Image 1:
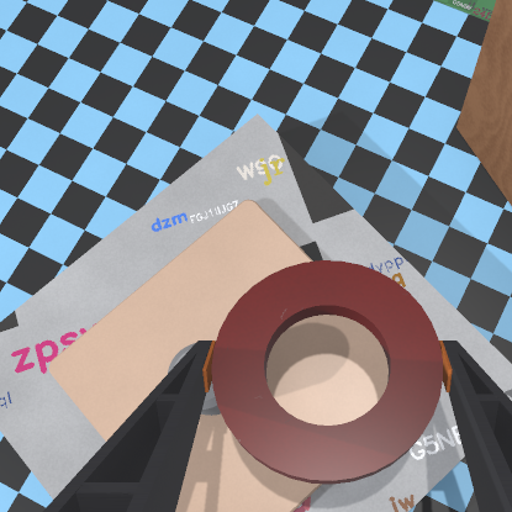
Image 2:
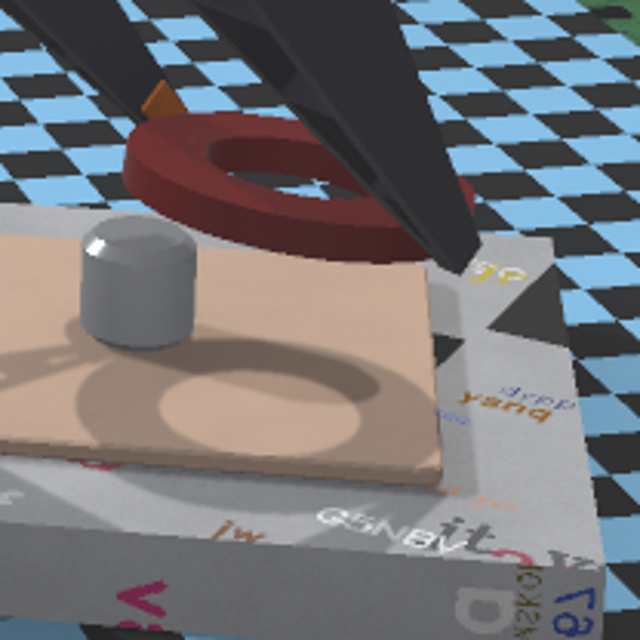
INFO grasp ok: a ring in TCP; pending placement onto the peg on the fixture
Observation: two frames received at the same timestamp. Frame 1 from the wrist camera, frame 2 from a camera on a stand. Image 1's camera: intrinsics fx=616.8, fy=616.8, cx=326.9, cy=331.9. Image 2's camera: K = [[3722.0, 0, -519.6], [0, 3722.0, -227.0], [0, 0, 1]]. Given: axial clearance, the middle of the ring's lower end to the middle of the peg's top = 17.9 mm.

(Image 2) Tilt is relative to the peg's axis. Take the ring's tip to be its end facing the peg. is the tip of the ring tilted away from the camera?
no
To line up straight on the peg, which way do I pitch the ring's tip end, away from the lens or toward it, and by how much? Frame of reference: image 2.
Away from the lens, 5°
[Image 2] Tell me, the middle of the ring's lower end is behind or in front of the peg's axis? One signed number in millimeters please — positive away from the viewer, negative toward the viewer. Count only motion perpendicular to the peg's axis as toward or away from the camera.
-26.8
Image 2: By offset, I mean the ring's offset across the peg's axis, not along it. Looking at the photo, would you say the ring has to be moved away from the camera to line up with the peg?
Yes
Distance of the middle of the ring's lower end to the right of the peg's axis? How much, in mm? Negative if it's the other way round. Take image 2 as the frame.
+25.3
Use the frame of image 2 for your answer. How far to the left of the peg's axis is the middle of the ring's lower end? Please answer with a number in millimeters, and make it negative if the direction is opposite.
-25.3
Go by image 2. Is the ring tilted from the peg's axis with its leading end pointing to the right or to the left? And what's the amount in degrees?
6° left
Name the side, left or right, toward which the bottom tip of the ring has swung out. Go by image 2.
left
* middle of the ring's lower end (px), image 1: (327, 370)
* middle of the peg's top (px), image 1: (199, 374)
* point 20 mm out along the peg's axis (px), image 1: (181, 360)
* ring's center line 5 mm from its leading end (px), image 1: (327, 364)
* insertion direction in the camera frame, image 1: [0.03, 0.24, 0.97]
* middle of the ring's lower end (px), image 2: (294, 203)
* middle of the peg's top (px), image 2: (139, 233)
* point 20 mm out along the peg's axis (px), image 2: (143, 124)
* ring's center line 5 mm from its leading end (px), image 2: (298, 174)
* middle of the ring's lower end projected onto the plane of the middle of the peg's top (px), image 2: (289, 304)
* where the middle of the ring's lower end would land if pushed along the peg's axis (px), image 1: (329, 382)
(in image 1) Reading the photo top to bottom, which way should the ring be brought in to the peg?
Toward the top
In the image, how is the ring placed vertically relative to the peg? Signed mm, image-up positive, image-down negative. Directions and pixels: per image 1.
-2.4 mm
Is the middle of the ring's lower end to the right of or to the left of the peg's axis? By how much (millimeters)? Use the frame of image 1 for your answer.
36.8 mm right
